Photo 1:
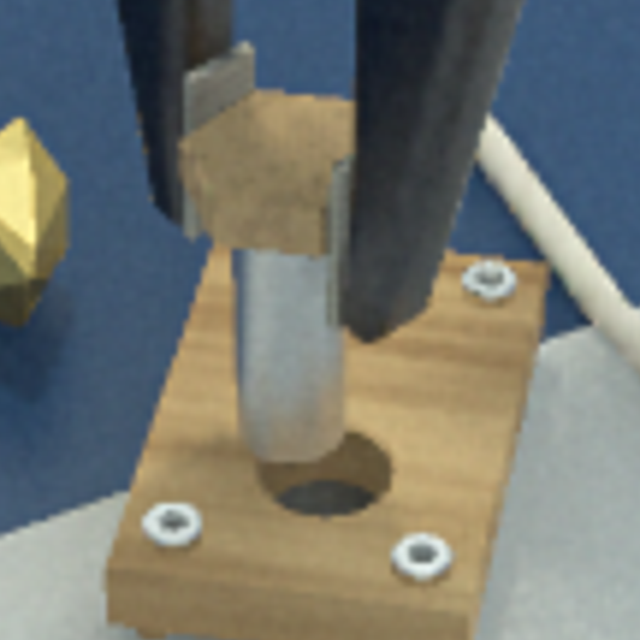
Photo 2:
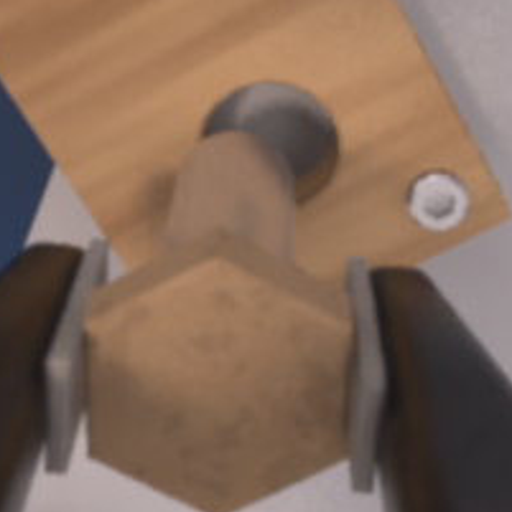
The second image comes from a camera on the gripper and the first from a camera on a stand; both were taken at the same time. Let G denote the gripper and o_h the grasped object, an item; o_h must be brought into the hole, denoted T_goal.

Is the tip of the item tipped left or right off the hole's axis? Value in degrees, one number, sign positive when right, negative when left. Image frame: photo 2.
0.0

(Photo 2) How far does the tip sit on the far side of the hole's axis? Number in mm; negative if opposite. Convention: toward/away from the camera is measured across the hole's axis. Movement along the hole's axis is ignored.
1.8

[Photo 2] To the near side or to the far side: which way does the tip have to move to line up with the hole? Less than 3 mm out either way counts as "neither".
neither

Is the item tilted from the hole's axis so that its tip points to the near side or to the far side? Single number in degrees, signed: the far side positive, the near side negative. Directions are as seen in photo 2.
-1.5

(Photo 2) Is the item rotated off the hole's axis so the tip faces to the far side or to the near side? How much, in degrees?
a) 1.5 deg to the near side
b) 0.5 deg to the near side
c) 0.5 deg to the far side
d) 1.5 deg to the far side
a
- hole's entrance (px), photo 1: [326, 468]
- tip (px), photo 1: [292, 432]
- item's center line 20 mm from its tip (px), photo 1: [288, 277]
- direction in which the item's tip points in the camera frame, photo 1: [-0.01, 0.84, 0.54]
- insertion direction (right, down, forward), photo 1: [-0.03, 0.85, 0.53]
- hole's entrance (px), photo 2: [269, 150]
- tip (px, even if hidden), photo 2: [235, 182]
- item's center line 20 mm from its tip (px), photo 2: [226, 285]
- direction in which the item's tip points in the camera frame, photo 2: [-0.01, -0.34, 0.94]
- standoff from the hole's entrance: 4.1 mm
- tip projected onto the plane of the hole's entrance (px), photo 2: [237, 166]
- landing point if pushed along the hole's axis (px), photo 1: [291, 463]
